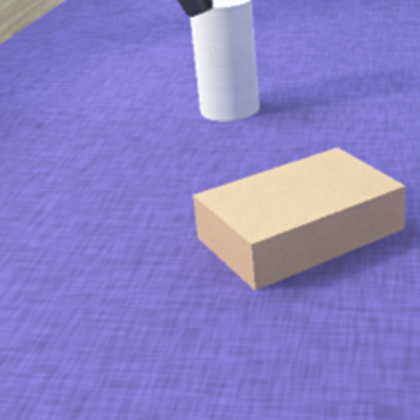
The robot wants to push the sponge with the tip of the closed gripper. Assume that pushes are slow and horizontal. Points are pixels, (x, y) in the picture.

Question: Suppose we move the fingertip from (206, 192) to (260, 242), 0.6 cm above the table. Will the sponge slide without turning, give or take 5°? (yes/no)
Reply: no
